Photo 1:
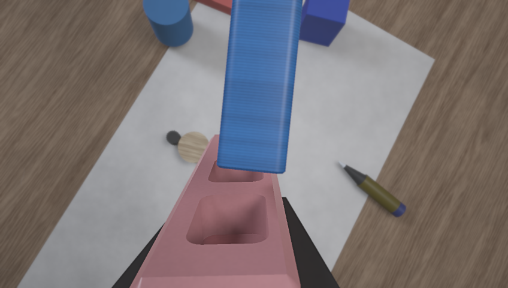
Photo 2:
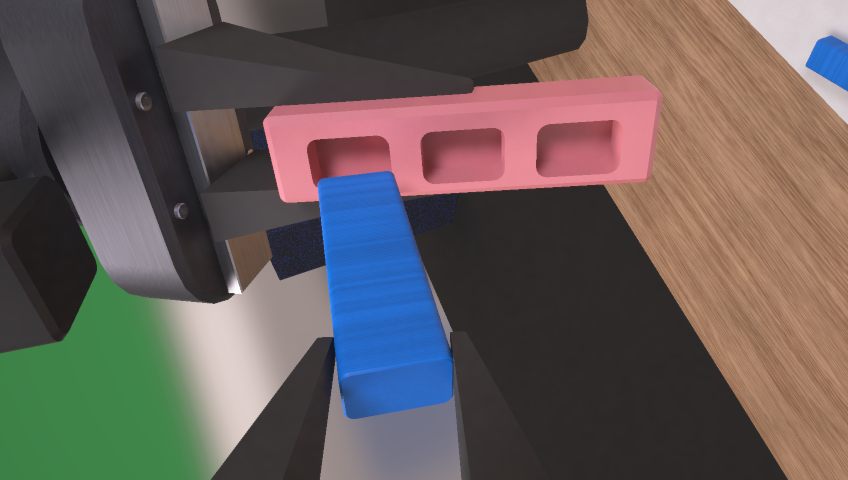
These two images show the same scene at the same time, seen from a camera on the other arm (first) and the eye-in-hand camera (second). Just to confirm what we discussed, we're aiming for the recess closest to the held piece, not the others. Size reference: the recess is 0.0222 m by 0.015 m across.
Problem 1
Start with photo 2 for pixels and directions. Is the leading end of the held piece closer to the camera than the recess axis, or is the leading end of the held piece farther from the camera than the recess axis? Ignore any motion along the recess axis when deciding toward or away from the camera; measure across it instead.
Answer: farther
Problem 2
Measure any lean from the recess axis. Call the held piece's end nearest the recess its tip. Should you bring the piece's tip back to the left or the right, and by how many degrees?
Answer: The right, 14°
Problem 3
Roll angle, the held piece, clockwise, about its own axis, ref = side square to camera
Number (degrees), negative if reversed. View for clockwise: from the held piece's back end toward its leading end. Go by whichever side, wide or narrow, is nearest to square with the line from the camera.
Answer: 5
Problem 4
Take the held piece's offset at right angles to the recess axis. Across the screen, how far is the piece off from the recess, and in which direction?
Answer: 4.3 mm to the right
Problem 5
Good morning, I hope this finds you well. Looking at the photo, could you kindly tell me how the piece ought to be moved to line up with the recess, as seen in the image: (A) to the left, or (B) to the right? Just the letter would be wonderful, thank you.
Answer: A
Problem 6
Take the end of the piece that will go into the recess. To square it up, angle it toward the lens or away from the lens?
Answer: Away from the lens
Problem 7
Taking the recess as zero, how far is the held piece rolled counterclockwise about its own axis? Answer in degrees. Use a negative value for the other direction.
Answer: -3
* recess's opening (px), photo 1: [230, 215]
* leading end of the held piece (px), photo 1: [252, 166]
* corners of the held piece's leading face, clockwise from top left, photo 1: [217, 167], [229, 160], [279, 165], [283, 174]
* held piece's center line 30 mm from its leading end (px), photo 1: [267, 18]
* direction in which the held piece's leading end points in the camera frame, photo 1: [-0.10, 0.99, 0.03]
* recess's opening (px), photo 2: [350, 163]
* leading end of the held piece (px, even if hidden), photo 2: [357, 194]
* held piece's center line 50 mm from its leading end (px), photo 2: [386, 333]
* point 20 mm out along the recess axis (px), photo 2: [338, 197]
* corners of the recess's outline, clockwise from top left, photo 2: [304, 140], [387, 134], [393, 186], [314, 191]
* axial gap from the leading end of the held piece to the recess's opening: 9.4 mm
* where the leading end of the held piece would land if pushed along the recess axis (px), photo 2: [362, 179]
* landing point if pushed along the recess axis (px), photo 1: [253, 209]
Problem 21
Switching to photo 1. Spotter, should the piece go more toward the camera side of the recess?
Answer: Yes
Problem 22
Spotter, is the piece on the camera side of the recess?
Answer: No
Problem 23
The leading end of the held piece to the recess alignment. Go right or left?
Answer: left
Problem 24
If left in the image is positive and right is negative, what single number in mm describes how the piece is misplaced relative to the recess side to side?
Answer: -4.9 mm
